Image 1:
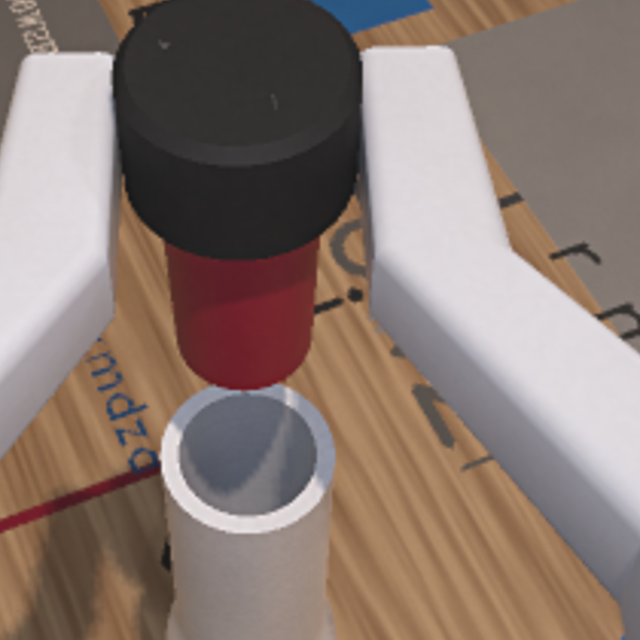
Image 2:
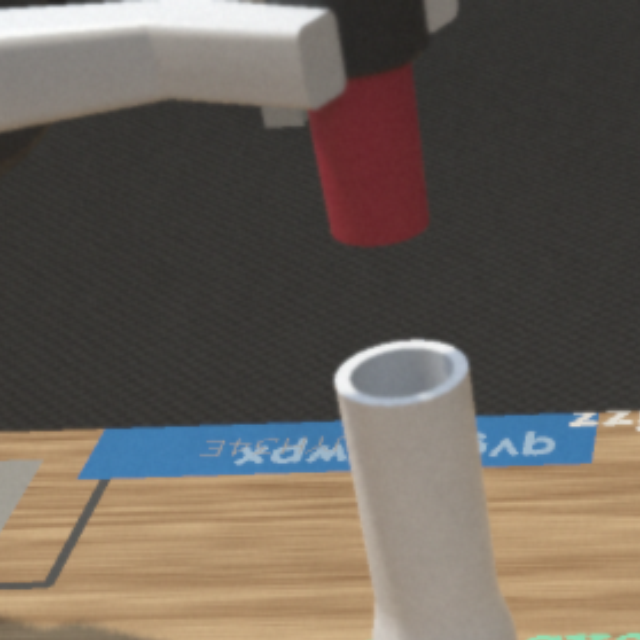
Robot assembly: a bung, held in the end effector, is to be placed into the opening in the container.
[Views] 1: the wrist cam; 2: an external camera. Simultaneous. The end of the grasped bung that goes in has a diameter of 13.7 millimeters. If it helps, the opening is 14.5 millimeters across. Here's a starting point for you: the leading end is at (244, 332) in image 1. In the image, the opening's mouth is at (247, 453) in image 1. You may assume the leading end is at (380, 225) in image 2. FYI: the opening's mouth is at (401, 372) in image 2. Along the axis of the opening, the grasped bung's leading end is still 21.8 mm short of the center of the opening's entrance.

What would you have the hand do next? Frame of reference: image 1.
It's lined up and straight, so push it straight in.
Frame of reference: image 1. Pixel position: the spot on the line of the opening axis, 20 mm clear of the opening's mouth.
(245, 346)
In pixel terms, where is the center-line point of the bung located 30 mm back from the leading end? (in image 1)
(238, 115)
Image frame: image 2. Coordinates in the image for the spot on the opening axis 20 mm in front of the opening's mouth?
(380, 238)
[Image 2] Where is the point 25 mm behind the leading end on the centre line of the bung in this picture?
(351, 37)
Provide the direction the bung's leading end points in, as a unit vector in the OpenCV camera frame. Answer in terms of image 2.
[0.06, 0.83, 0.56]
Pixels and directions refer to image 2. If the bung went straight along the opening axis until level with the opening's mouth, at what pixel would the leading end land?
(404, 372)
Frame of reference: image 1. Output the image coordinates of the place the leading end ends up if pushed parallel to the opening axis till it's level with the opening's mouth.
(246, 450)
